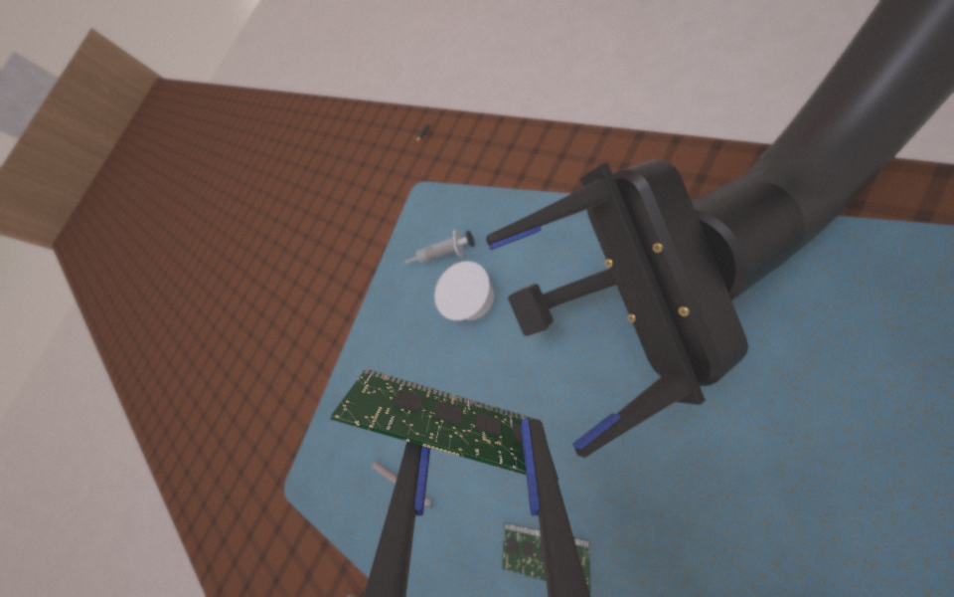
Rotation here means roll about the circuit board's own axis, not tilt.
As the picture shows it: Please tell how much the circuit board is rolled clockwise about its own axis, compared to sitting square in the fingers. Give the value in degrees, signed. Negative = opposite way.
17.9
